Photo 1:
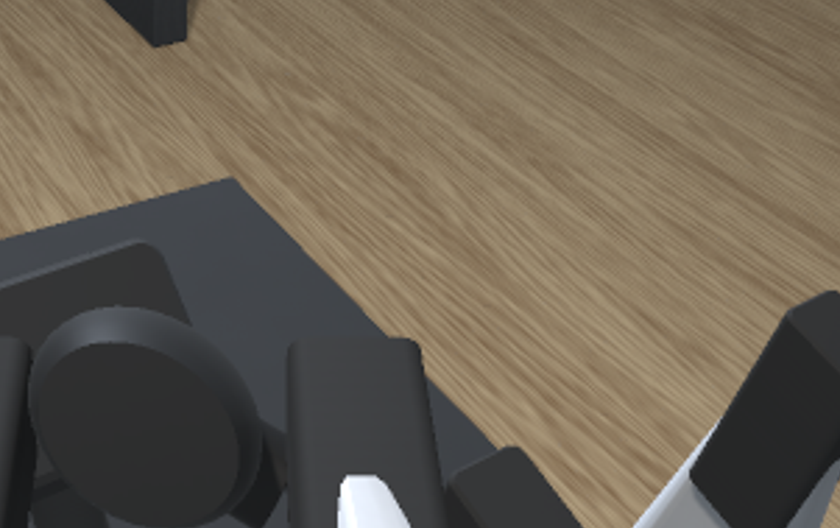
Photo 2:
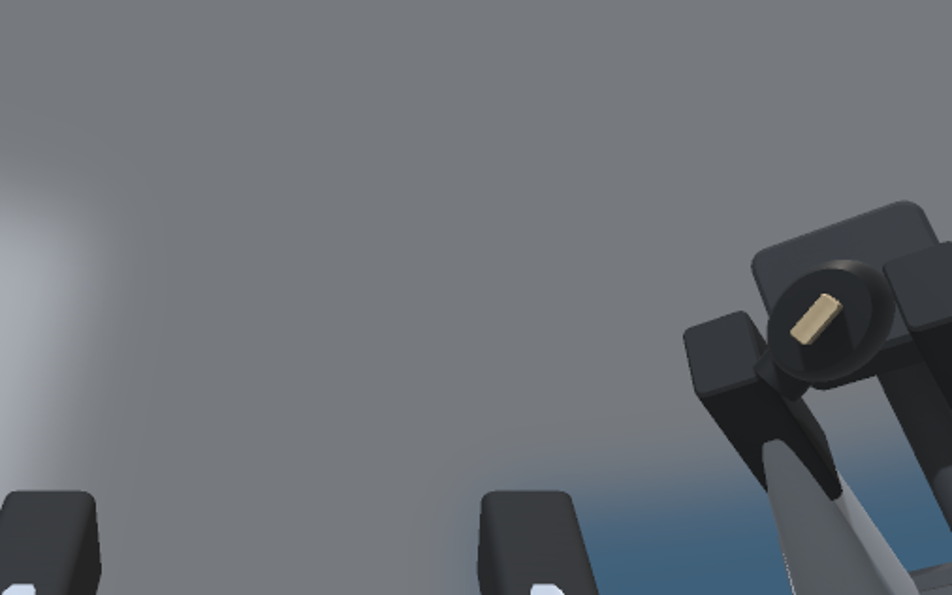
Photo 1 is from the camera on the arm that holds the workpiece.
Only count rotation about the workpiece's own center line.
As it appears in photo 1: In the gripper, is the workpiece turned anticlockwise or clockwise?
clockwise
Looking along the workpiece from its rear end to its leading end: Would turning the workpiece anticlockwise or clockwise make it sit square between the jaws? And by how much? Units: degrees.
30° anticlockwise
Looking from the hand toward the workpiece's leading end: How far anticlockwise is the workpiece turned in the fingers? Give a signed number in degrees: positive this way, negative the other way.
-30
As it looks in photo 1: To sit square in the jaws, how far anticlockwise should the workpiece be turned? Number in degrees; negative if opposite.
30
